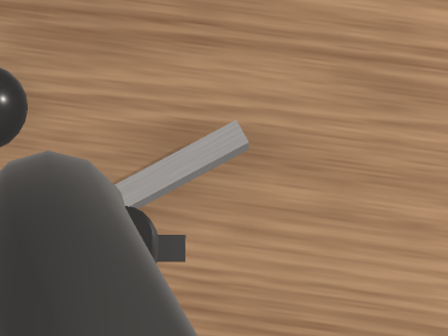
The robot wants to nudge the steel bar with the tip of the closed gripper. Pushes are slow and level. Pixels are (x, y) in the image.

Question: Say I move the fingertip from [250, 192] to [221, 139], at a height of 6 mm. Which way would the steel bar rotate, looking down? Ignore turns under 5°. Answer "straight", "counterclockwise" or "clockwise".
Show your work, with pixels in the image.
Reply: In the image, it goes mostly up.
The center of mass is at [172, 172].
The push's line passes right of the center of mass.
Pushing up, right of the center of mass, turns it counterclockwise.
Answer: counterclockwise
